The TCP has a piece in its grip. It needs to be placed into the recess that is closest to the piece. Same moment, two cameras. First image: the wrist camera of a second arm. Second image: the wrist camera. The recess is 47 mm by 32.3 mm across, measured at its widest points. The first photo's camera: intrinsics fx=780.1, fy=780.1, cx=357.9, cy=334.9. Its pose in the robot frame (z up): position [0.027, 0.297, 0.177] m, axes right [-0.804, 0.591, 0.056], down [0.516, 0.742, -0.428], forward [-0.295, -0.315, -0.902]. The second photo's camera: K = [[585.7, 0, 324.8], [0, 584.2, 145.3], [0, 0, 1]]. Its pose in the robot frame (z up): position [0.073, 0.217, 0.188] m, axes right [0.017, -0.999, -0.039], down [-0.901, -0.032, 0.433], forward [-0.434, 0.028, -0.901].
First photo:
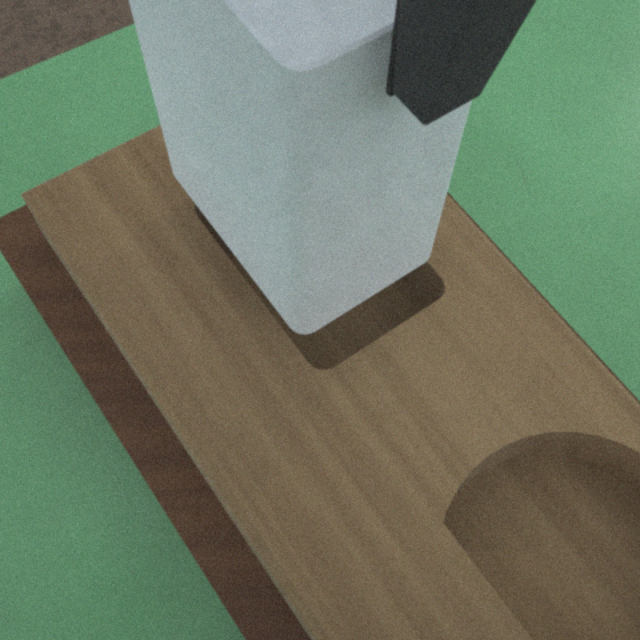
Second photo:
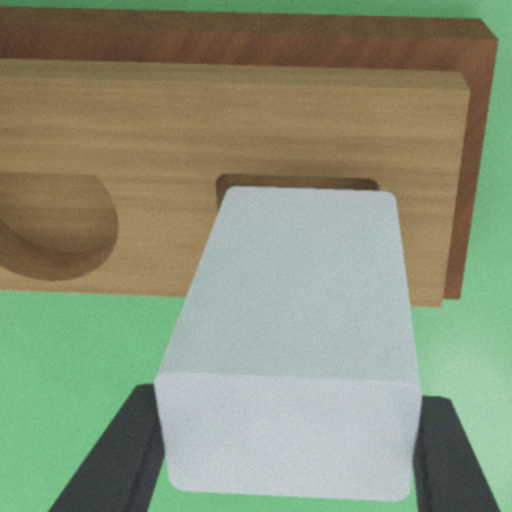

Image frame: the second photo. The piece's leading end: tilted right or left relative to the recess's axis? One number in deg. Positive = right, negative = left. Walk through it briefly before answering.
Leading end at x=310, y=236
50 mm back along its center line: x=295, y=376
If it were straight, that would be at x=295, y=376
The difference has a component of 0.0 px right
At about 4.9 px/mm, that's 0.0 / 4.9 = 0.0 mm
Its back end leans asin(0.0 / 50) = 0° that way
Final answer: 0
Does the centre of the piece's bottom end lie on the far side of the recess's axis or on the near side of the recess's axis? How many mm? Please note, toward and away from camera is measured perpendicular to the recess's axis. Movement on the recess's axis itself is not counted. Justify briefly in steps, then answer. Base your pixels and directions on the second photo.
The second photo: leading end at x=310, y=236, recess at x=297, y=223
The first photo: leading end at x=299, y=210, recess at x=317, y=246
Let g be the gap along the axis, d the offset away from the second photo's camera, and s the offset to the right in the second photo
s ≈ 4.2 mm
In the second photo it looks 3.0 mm out along the axis: 0.55 g + 0.83 d - 0.02 s = 3.0
In the first photo it looks -3.6 mm across the axis (right is positive): 0.87 d - 0.5 s = -3.6
Solving: g = 8.2 mm, d = -1.7 mm
Final answer: near side, 1.7 mm
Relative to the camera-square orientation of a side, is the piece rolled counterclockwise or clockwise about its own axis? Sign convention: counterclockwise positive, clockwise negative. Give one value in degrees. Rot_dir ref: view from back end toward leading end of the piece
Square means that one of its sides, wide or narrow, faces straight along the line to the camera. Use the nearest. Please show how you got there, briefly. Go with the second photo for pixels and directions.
Across its leading end, its midline runs from x=230, y=233 to x=391, y=239
Square to the camera, that would run from x=230, y=228 to x=390, y=245
So it's rolled about 5° counterclockwise
Final answer: +5
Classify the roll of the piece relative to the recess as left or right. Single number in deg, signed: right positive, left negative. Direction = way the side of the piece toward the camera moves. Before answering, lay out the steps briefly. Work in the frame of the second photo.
Across its leading end, its midline runs from x=230, y=233 to x=391, y=239
Matched to the recess, that would run from x=230, y=233 to x=391, y=239
So it's rolled about 0°
Final answer: 0
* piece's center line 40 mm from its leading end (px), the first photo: x=296, y=55
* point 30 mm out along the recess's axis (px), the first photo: x=319, y=151
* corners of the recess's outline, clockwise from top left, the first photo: x=187, y=203, x=316, y=134, x=452, y=290, x=319, y=376
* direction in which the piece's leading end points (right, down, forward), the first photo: [-0.06, 0.43, 0.90]
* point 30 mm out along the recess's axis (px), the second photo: x=287, y=290
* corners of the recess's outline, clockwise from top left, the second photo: x=214, y=173, x=380, y=178, x=374, y=271, x=221, y=265
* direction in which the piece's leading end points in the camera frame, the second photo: [0.04, -0.43, 0.90]
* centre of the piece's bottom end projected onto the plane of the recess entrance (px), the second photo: x=312, y=220
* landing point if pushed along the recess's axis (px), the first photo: x=300, y=234
